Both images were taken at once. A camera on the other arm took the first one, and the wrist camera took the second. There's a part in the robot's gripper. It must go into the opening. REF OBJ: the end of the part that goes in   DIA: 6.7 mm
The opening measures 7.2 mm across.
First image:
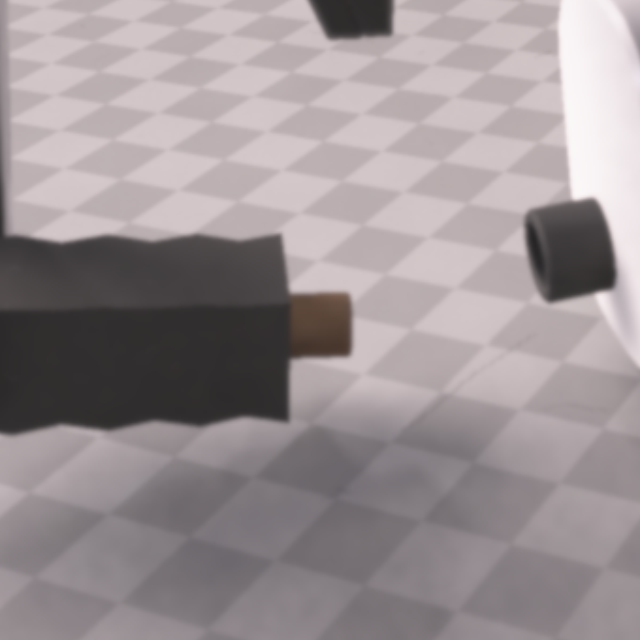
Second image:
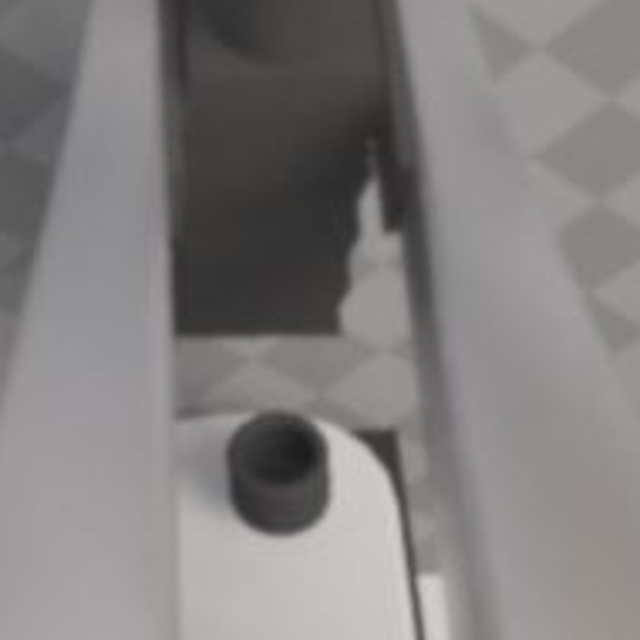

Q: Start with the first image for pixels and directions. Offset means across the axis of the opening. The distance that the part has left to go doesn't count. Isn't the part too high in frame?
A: No
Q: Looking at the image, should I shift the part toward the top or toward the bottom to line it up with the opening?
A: Shift it toward the top of the image.
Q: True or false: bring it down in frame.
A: False
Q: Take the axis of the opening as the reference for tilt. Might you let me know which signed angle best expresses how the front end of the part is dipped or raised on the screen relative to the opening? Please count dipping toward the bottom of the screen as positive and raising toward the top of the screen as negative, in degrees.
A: +11°
